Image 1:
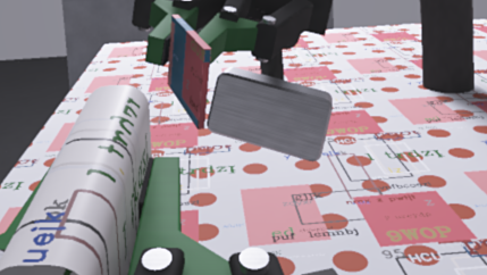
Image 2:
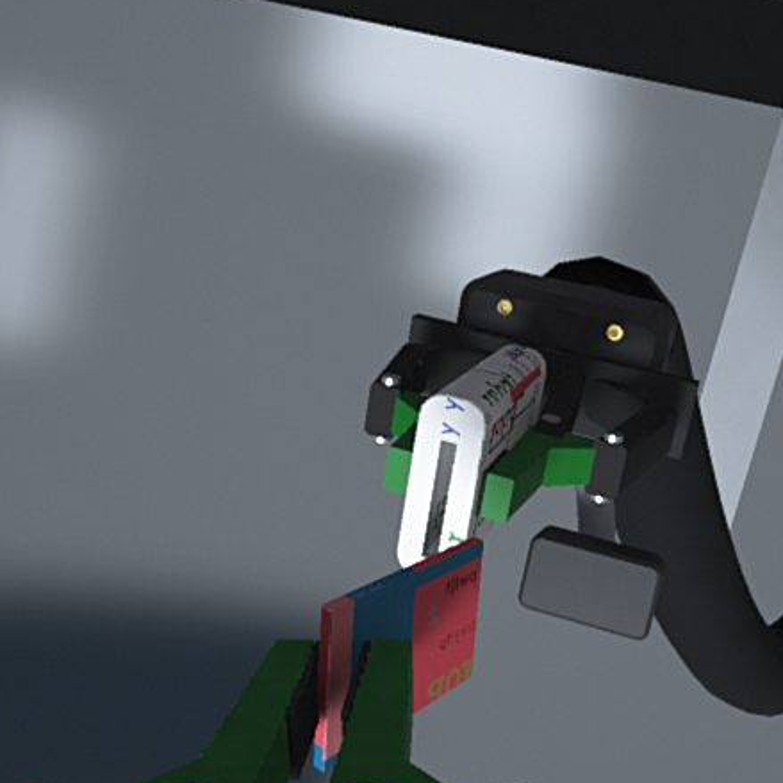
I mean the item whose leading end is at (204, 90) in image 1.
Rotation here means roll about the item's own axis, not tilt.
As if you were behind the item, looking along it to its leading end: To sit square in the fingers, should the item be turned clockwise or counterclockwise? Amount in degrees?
6 deg counterclockwise
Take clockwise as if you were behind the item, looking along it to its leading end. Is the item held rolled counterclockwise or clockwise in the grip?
clockwise
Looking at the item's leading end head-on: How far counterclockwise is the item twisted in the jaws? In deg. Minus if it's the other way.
6
